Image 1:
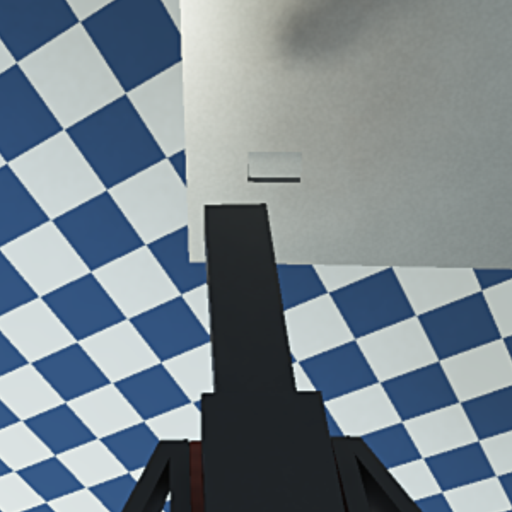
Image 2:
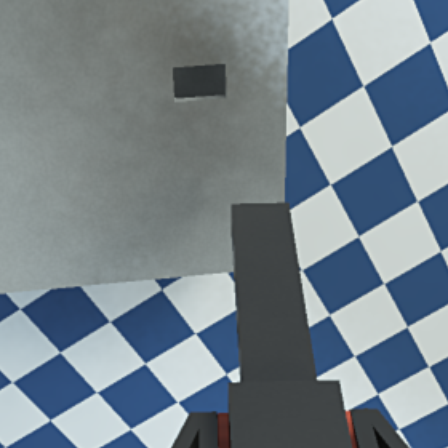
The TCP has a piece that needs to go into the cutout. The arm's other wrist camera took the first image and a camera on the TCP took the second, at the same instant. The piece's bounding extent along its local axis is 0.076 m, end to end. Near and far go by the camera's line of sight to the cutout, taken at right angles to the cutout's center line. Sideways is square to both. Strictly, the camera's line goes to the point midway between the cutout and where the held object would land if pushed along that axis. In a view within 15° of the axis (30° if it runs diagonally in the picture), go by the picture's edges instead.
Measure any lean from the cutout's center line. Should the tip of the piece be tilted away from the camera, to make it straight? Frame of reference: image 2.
Yes
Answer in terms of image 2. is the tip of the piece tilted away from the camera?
no
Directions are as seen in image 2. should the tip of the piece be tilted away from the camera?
yes
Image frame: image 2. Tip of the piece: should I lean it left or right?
Left.
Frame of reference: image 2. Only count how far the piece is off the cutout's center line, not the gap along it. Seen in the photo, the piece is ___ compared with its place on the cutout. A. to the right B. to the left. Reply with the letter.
A
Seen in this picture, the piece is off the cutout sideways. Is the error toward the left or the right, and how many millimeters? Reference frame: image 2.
Toward the right, 2 mm
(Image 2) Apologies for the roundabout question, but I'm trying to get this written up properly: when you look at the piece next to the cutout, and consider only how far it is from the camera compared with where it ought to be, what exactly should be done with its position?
Move it closer to the camera
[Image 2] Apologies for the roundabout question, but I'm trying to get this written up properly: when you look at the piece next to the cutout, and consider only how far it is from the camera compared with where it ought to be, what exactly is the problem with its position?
It's too far from the camera
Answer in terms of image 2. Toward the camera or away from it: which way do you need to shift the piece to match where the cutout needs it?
Toward
